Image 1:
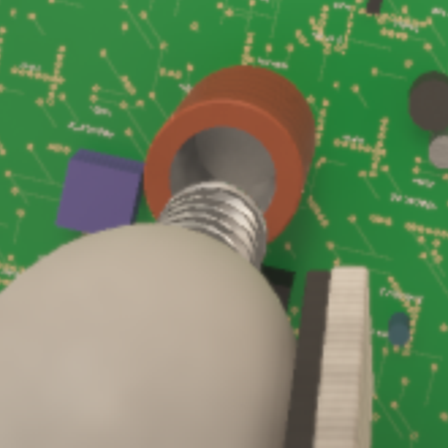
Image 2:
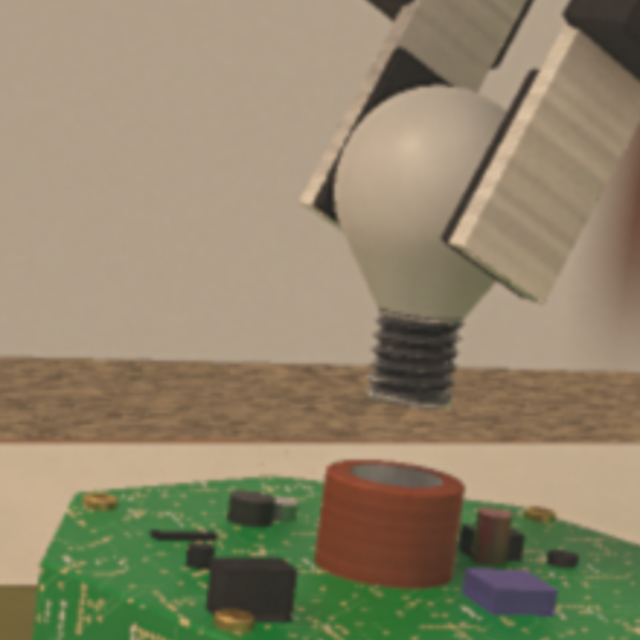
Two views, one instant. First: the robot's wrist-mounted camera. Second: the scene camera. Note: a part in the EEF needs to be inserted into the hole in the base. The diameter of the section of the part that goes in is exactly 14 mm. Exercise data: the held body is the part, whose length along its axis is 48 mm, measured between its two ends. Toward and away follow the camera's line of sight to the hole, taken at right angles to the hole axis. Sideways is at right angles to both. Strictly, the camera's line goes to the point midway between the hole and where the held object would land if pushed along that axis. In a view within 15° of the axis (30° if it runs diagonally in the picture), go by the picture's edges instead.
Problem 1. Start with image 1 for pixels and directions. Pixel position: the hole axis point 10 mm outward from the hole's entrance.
(204, 214)

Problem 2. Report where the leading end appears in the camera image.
(213, 233)

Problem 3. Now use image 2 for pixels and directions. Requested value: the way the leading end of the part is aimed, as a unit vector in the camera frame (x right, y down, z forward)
[-0.13, 0.96, 0.23]

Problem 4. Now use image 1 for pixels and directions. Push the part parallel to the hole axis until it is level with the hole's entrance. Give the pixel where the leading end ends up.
(233, 190)

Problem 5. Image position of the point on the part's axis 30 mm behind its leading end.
(133, 404)

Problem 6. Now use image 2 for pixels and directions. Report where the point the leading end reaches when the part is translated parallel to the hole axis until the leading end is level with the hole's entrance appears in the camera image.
(397, 473)

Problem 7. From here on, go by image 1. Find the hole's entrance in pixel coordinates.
(222, 179)

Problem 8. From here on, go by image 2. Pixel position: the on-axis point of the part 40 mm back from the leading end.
(445, 139)

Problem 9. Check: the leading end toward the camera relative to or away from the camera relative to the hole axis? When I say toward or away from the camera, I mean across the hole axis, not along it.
away

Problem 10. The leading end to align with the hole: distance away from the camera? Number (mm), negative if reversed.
-2

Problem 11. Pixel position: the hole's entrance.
(395, 475)

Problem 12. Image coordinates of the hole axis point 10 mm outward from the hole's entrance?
(404, 412)

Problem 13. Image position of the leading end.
(407, 399)

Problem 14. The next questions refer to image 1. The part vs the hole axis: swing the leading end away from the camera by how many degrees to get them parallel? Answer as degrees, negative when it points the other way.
0.6
